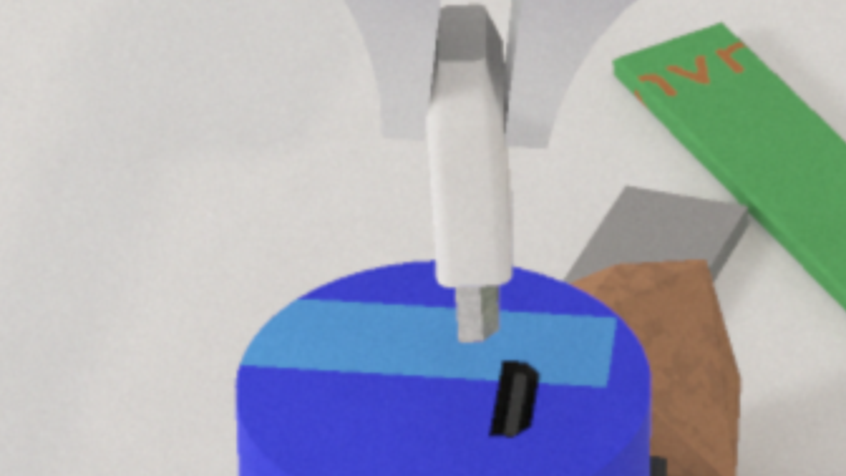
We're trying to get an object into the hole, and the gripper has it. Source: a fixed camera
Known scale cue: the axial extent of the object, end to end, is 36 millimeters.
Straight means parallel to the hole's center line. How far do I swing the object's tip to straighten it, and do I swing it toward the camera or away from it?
3°, away from the camera
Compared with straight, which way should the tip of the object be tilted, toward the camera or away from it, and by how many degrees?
Away from the camera, 3°
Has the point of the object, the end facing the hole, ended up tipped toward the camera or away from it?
Toward the camera
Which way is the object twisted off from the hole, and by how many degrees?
Counterclockwise, 6°
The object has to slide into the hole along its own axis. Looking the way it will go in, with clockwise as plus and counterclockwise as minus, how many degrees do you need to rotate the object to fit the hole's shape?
+6°
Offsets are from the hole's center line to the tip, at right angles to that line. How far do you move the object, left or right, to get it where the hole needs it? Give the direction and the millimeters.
4.1 mm right
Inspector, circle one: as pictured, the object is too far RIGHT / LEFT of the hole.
Left
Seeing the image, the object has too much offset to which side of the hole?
The left
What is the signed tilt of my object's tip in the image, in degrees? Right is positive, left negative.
3°
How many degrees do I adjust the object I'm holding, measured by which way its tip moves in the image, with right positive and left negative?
-3°
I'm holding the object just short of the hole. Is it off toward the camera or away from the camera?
It's off away from the camera.
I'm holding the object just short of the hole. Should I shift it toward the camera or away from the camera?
I should shift it toward the camera.
